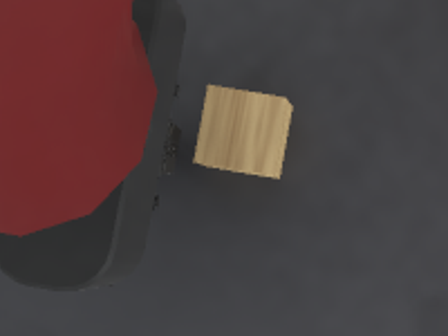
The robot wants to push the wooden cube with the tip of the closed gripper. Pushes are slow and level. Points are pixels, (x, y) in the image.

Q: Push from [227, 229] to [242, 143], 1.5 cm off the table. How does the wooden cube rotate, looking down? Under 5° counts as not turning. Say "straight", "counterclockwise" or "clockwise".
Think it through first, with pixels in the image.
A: In the image, it goes mostly up.
The center of mass is at [244, 133].
The push's line passes through the center of mass.
Pushing up, through the center of mass, slides it with almost no turn.
Answer: straight
